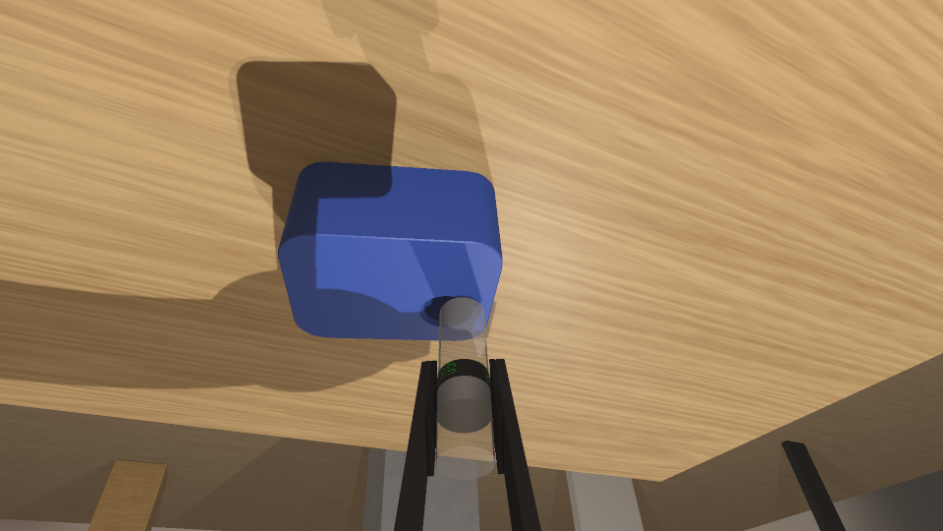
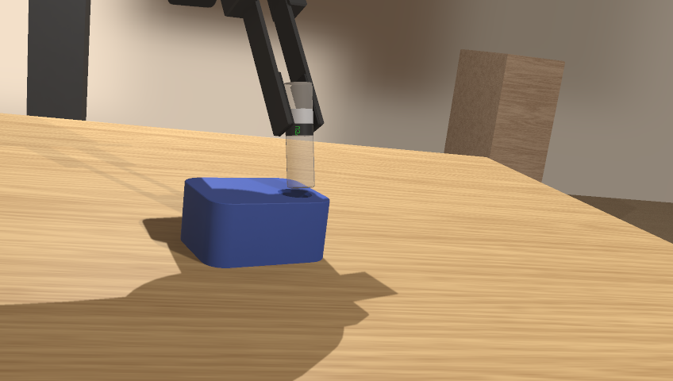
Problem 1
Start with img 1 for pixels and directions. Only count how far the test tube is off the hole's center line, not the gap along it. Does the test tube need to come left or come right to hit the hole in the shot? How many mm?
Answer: Left, 6 mm

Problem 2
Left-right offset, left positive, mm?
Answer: -6 mm

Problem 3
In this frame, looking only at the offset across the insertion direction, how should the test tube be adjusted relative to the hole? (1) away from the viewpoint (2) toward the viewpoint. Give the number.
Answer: 1

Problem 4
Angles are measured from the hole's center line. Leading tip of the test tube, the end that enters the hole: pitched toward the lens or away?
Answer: Away
